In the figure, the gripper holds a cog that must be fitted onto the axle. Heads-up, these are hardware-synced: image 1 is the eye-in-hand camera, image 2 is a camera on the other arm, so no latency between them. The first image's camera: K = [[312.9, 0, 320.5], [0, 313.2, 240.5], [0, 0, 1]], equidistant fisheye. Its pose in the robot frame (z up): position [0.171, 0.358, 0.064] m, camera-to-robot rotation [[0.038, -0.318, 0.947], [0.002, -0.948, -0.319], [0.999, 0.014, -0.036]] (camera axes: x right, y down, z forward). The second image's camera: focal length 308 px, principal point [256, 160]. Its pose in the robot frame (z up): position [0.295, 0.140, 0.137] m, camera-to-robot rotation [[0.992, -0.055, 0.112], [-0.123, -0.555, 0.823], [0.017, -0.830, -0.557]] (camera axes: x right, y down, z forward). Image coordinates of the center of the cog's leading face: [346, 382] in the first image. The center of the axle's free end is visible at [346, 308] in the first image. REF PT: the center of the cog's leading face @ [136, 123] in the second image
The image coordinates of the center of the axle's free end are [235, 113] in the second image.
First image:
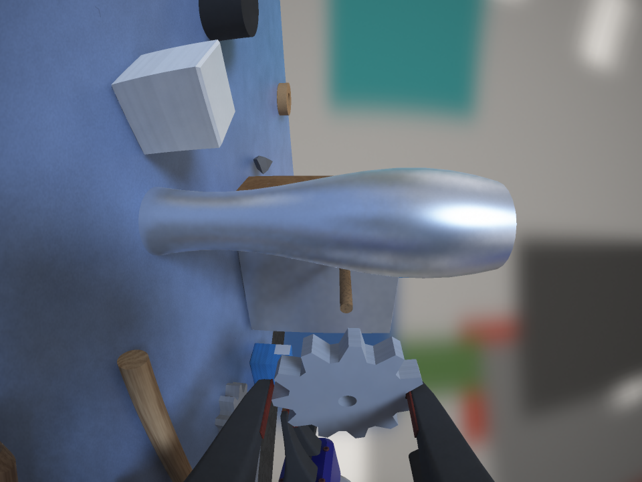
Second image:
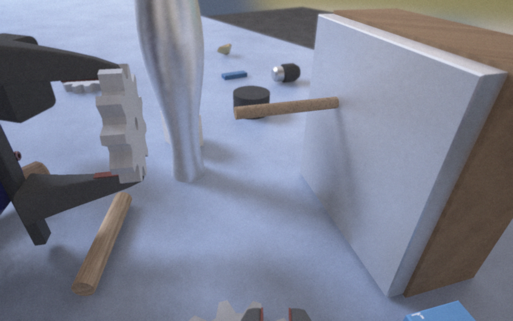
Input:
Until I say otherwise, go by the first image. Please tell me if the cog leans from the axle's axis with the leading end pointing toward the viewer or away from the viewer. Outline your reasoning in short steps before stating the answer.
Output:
Leading end at [346, 382]
10 mm back along its center line: [347, 403]
If it were straight, that would be at [347, 404]
The difference has a component of 1.2 px toward the viewer
At about 1.47 px/mm, that's 1.2 / 1.47 = 0.8 mm
Its tail end leans asin(0.8 / 10) = 5° that way, so its leading end points away from the viewer
Answer: Away
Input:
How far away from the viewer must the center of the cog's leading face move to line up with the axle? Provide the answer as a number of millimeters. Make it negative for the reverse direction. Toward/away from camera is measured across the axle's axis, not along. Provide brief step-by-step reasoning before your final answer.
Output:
The first image: leading end at [346, 382], axle at [346, 308]
The second image: leading end at [136, 123], axle at [235, 113]
Let g be the gap along the axis, d the offset away from the first image's camera, and s the offset to the right in the first image
s ≈ -0.9 mm
In the first image it looks 28.1 mm out along the axis: 0.64 g + 0.76 d = 28.1
In the second image it looks 46.3 mm out along the axis: 0.98 g - 0.18 d - 0.07 s = 46.3
Solving: g = 46.7 mm, d = -2.4 mm
Answer: 2.4
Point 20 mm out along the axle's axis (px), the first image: [347, 337]
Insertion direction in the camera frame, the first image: [0.04, -0.47, 0.88]
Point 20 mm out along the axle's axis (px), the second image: [194, 117]
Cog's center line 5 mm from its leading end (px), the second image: [125, 124]
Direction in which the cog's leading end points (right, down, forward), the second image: [0.98, -0.10, 0.18]
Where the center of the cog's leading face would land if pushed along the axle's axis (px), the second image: [234, 113]
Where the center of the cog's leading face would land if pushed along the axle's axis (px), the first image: [344, 304]
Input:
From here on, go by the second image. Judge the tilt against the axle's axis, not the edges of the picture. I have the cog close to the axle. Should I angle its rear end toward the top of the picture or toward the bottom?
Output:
Bottom
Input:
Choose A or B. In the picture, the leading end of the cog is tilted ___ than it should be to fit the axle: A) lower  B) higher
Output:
A
